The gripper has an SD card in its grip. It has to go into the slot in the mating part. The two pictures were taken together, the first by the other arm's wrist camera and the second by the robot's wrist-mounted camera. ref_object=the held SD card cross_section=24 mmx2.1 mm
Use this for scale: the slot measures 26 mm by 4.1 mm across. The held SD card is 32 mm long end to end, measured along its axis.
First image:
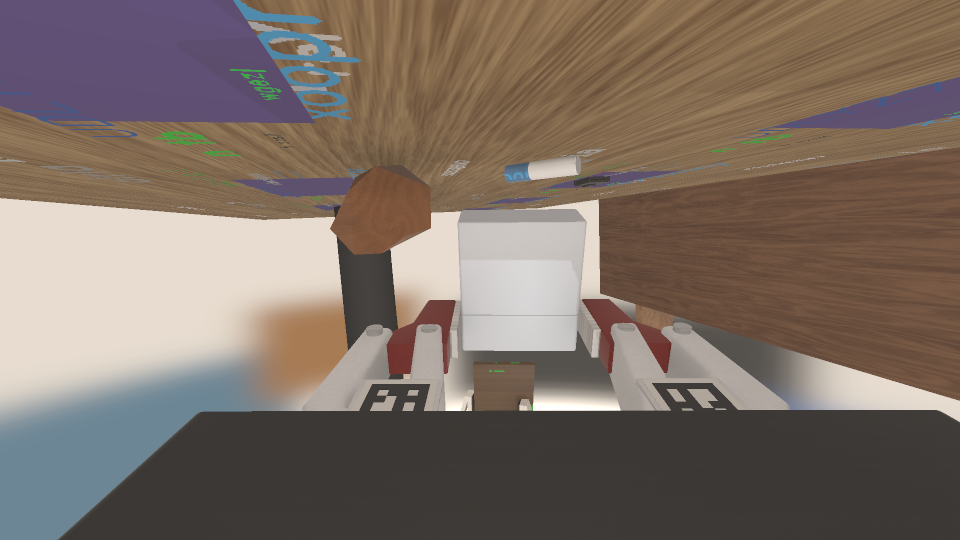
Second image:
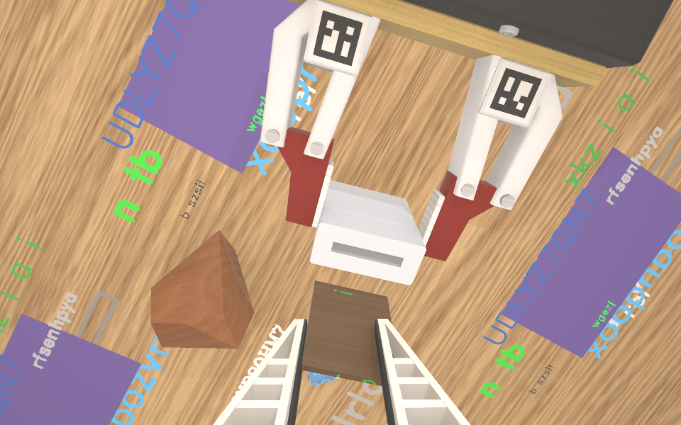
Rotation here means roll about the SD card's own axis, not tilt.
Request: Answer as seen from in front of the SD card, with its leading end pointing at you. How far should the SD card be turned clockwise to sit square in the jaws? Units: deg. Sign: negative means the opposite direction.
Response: +14.5
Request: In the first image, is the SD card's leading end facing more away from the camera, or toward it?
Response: toward
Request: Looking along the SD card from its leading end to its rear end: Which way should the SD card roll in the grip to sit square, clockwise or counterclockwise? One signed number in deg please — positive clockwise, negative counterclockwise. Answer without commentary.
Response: +14.5
